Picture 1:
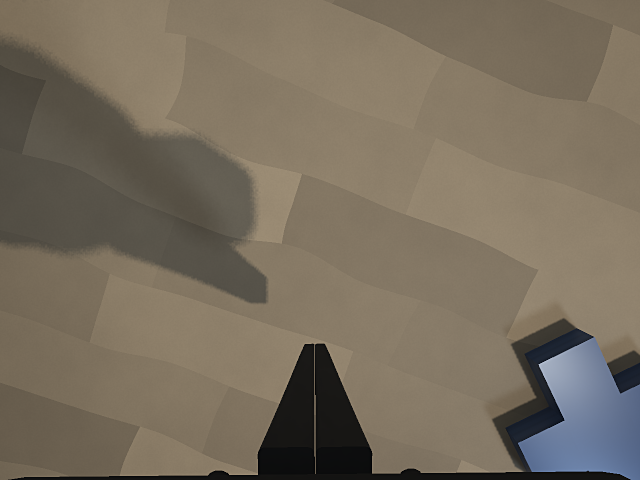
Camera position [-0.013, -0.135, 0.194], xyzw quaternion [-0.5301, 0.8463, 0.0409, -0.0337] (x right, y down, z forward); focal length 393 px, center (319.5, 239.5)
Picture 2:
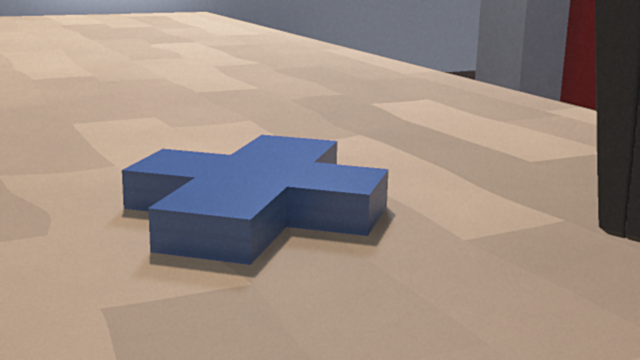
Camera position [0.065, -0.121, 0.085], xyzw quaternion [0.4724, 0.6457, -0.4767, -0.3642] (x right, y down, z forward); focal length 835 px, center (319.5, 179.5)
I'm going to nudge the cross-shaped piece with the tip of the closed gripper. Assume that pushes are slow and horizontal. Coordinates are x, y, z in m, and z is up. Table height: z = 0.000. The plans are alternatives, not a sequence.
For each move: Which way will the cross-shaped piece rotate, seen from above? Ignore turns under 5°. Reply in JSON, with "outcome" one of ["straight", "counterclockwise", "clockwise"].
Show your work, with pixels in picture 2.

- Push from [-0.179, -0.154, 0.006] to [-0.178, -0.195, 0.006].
Center of mass: [256, 188]
Path: [438, 210] to [311, 197]
The line of the push goes through the center of mass.
That leaves almost no lever to turn it.
Answer: {"outcome": "straight"}

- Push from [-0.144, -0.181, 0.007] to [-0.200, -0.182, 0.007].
Center of mass: [256, 188]
Path: [324, 232] to [367, 178]
Looking along the push, its line passes 0.032 m right of the center of mass.
Pushing on the right turns it counterclockwise.
Answer: {"outcome": "counterclockwise"}
